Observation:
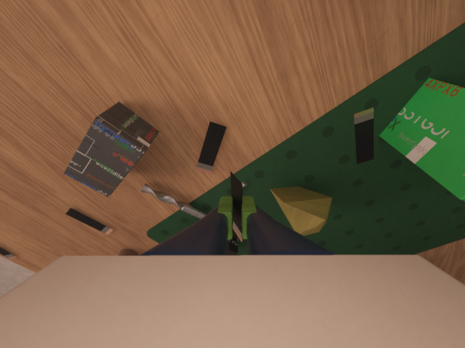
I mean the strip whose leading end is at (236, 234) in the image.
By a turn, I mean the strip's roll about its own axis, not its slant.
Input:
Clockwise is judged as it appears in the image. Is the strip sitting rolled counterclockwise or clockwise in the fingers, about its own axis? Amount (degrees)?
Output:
Counterclockwise, 27°
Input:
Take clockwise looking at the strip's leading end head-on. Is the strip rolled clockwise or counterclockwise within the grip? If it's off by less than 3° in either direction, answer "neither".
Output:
Clockwise
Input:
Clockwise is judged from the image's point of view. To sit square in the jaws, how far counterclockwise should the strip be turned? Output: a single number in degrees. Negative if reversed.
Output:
-27
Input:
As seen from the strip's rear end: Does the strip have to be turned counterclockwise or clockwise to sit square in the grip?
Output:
Clockwise
